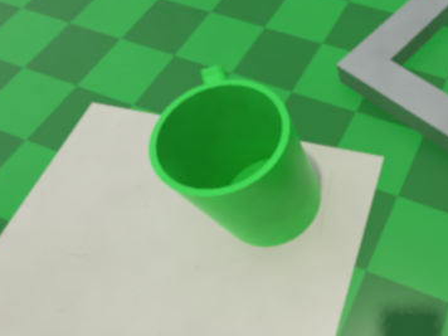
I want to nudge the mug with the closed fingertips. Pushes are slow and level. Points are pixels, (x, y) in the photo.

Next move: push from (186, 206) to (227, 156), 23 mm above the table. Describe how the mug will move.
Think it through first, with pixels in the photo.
In the photo, it goes mostly up.
The center of mass is at (251, 168). Projected to the push's height, it's at (258, 177).
The push's line passes left of the center of mass.
Pushing up, left of the center of mass, turns it clockwise.
Answer: It slides, and turns clockwise by about 15° (seen from above).
